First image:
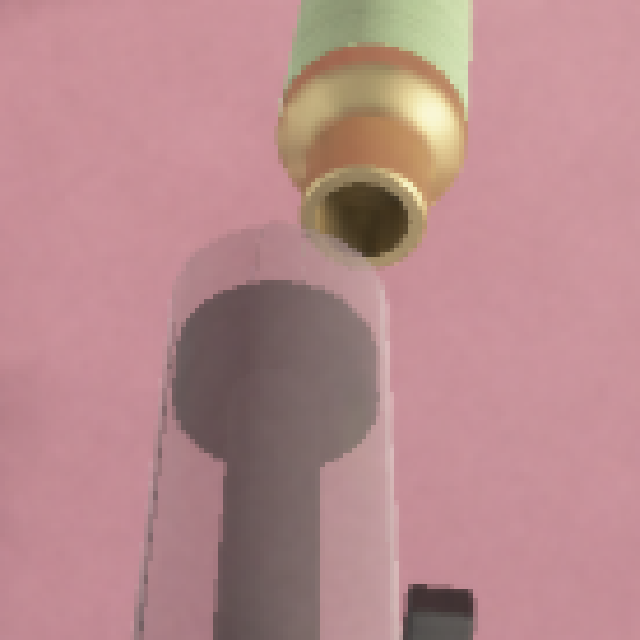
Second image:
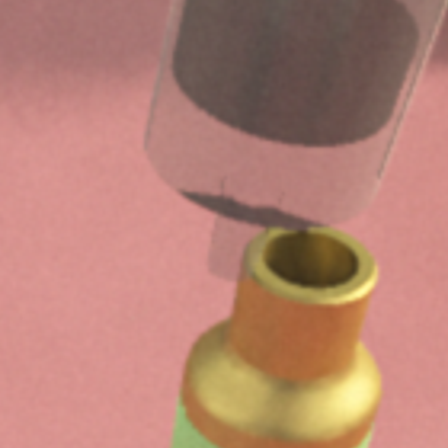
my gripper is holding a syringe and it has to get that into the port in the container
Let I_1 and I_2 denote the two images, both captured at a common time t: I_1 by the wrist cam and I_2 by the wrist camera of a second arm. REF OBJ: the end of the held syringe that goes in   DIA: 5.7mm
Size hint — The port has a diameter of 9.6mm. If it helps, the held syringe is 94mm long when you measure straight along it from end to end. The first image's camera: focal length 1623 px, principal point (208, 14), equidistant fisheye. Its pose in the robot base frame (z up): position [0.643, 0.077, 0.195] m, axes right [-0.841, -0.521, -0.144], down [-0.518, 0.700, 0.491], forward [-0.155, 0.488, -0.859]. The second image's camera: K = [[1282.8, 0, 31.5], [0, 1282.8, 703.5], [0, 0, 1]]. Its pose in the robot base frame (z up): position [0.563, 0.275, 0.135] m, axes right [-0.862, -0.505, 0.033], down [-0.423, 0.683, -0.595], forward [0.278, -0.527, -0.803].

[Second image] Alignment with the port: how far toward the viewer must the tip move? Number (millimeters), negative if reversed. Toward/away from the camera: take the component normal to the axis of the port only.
-4.6
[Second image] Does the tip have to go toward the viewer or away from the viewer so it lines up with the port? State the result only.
away
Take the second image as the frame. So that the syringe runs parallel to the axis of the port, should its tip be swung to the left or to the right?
right
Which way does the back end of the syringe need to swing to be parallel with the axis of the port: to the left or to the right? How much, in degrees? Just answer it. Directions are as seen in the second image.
left, 5.2°
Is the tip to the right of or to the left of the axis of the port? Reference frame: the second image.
left
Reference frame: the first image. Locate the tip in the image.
(280, 238)
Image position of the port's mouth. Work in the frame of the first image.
(363, 220)
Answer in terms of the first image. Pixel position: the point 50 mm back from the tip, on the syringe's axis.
(267, 622)
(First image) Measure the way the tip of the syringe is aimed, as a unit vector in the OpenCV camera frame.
[0.06, -0.51, 0.86]
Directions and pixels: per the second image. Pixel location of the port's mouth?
(310, 259)
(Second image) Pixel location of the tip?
(229, 267)
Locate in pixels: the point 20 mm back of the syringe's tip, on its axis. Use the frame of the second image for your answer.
(288, 62)
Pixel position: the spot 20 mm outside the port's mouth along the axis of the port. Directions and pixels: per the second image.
(359, 55)
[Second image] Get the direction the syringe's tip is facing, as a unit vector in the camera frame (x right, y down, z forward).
[-0.12, 0.58, 0.80]
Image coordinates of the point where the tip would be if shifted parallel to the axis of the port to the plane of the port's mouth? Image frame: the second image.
(228, 274)
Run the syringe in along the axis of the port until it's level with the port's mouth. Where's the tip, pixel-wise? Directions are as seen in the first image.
(281, 233)
